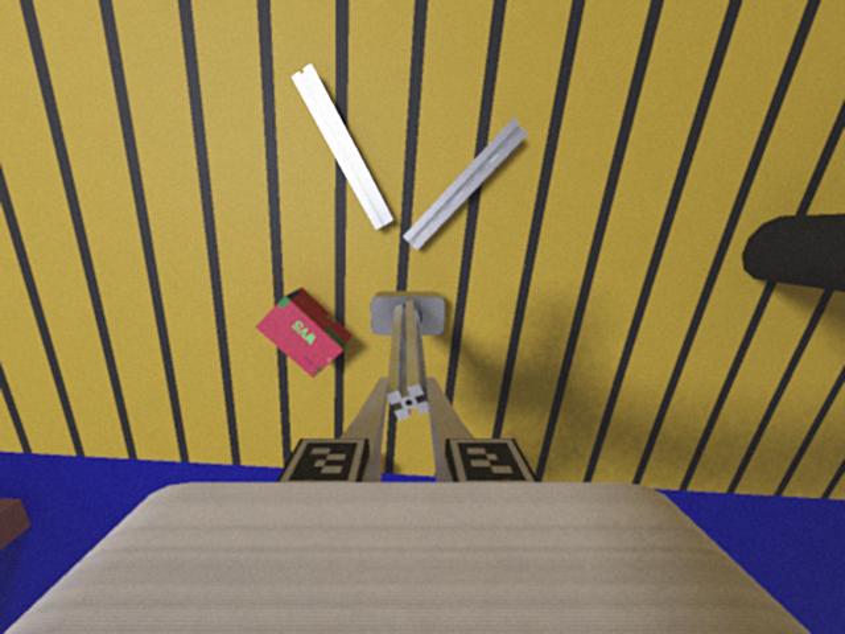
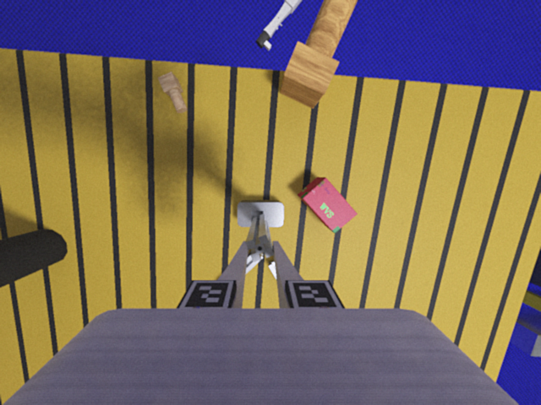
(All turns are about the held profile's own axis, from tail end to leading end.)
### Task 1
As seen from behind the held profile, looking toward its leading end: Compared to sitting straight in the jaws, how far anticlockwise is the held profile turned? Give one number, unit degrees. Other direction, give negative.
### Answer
21.2
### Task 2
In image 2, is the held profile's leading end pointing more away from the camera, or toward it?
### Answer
Away
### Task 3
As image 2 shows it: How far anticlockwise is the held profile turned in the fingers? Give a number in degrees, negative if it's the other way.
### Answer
21.2
